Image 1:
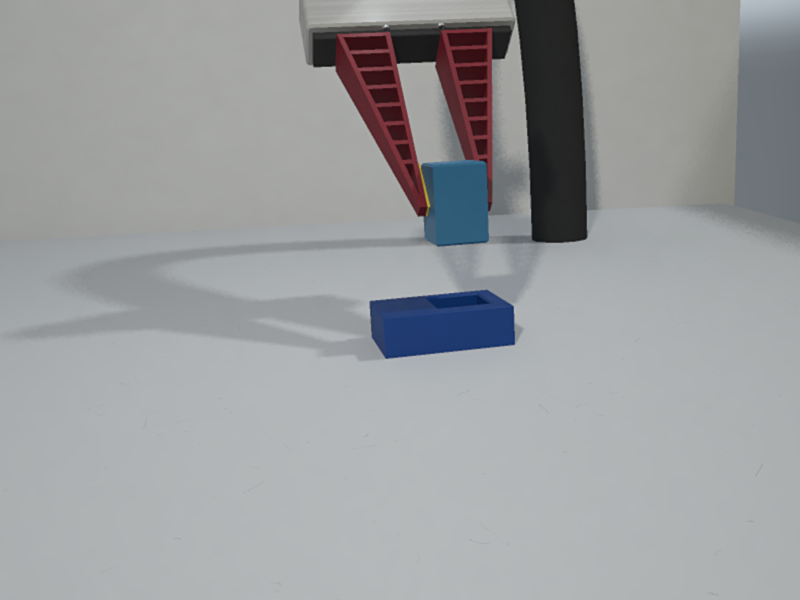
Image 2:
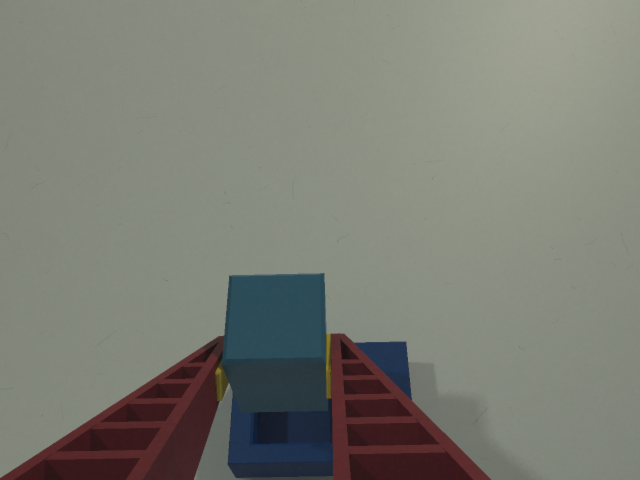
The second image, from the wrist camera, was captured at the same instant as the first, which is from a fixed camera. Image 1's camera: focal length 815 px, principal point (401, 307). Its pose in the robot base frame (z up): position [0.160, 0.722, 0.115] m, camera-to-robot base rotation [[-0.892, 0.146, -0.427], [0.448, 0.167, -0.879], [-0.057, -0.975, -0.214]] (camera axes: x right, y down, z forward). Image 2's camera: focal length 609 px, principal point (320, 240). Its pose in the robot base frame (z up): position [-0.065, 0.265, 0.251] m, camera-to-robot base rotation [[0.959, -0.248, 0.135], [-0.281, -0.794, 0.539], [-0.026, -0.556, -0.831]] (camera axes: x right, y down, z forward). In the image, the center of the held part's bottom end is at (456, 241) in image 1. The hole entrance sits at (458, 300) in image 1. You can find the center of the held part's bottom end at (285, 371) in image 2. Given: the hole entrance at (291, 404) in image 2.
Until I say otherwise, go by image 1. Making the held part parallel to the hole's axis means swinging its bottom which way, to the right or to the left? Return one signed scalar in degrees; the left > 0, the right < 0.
0

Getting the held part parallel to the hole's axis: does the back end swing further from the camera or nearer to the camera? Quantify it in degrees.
0 degrees

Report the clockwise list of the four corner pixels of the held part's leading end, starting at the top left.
(427, 240), (472, 236), (486, 242), (438, 246)

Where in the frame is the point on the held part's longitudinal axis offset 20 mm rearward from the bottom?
(454, 204)

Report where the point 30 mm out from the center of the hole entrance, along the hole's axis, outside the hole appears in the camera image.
(456, 246)

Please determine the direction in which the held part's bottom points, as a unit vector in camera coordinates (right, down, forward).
[0.06, 0.97, 0.22]

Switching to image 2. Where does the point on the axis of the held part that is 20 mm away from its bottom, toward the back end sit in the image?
(281, 347)

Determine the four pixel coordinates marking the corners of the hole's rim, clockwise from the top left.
(256, 369), (328, 367), (330, 441), (252, 443)

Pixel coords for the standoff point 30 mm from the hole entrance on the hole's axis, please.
(286, 375)

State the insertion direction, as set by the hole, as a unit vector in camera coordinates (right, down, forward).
[0.03, 0.56, 0.83]

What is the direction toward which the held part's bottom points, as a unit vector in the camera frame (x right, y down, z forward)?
[0.03, 0.56, 0.83]

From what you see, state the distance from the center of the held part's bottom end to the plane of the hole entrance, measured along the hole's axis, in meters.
0.032

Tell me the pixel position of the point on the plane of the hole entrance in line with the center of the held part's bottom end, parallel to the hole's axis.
(291, 403)

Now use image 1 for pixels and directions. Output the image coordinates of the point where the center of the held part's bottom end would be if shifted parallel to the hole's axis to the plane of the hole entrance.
(458, 300)

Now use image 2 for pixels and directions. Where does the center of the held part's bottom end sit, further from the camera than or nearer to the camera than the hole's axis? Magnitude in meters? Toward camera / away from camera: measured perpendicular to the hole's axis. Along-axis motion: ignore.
0.000 m
